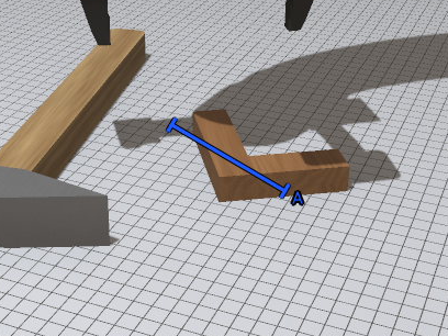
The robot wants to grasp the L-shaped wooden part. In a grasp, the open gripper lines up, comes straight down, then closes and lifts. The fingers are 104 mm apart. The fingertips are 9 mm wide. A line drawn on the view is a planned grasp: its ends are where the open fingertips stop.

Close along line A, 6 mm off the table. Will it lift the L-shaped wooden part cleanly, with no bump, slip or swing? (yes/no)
no
